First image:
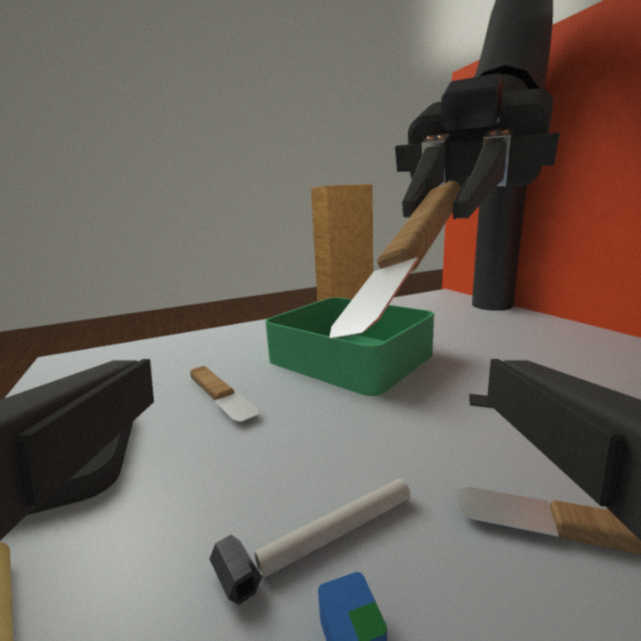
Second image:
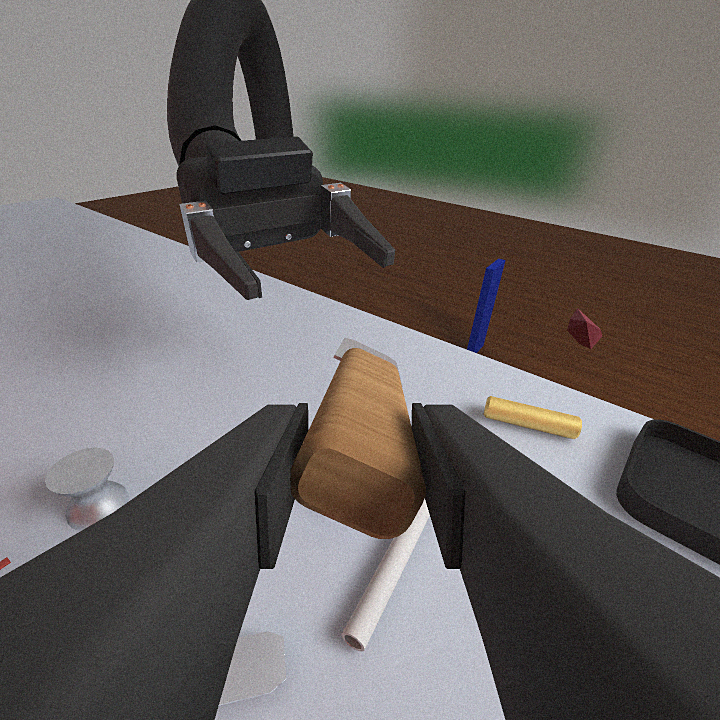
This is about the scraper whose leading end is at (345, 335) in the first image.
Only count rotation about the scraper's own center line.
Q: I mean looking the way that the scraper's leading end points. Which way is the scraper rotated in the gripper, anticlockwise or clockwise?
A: Clockwise
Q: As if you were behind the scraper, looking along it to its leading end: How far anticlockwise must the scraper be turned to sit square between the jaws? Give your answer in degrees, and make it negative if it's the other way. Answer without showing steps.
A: 25
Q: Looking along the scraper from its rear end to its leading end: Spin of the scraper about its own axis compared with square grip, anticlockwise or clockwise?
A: Clockwise
